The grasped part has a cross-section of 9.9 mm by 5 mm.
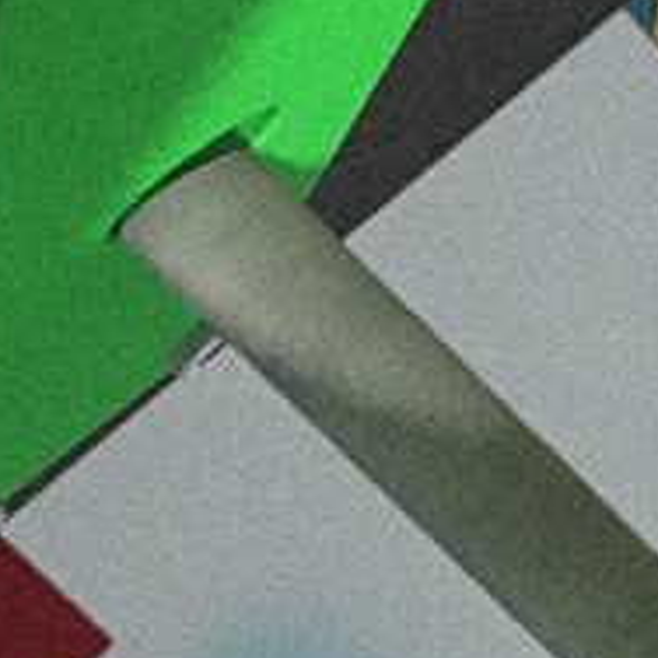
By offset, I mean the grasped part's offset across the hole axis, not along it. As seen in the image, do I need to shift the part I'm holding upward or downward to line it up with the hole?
upward
